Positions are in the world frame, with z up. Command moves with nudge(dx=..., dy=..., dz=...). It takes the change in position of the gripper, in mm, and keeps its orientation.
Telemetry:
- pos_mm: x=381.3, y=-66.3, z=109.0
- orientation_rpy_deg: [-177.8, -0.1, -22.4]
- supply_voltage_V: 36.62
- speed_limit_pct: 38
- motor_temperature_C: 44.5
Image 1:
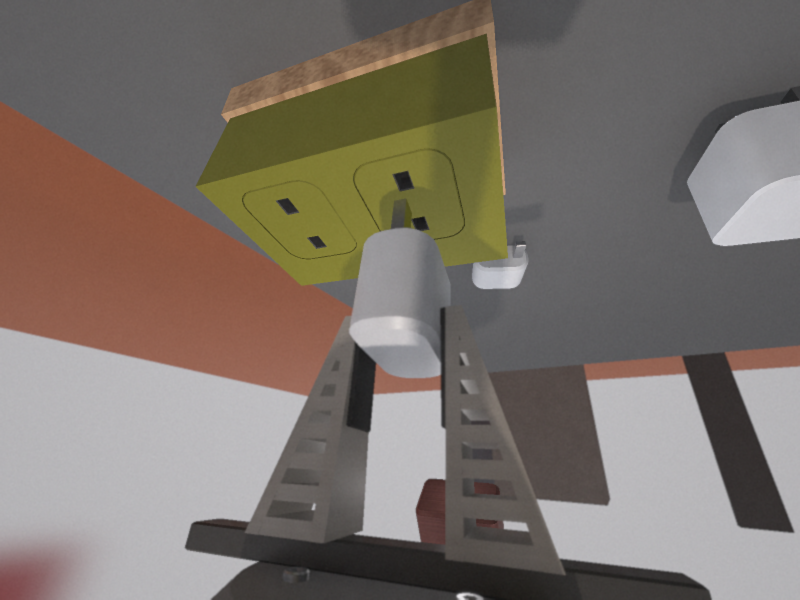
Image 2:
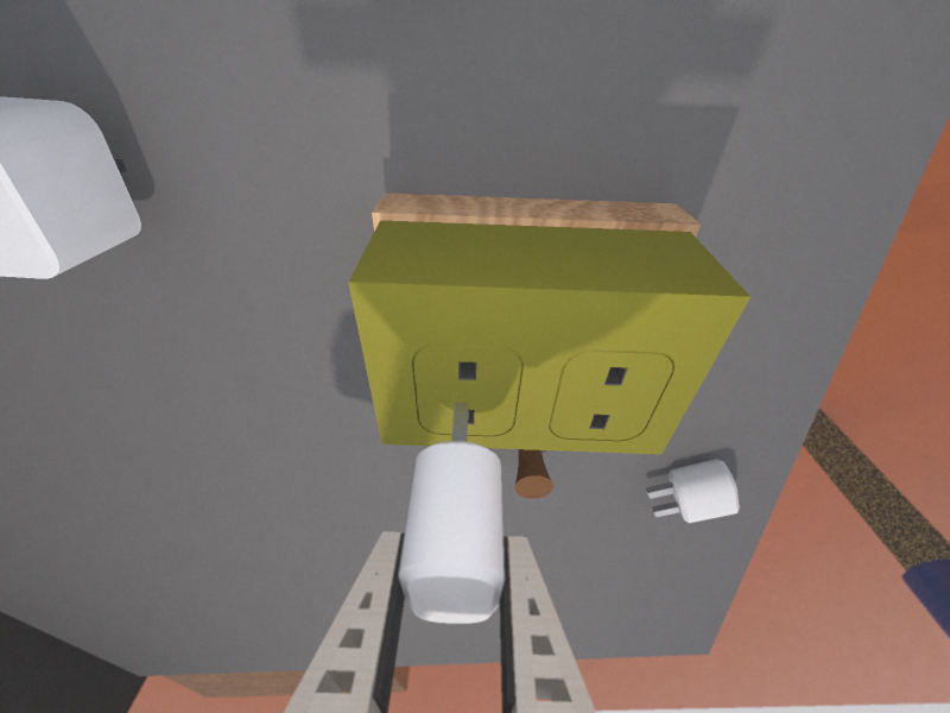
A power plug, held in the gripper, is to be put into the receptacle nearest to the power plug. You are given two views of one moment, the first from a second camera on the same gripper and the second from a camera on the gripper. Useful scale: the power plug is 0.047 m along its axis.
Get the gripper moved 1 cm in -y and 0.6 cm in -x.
nudge(dx=-6.0, dy=-10.0, dz=0.0)
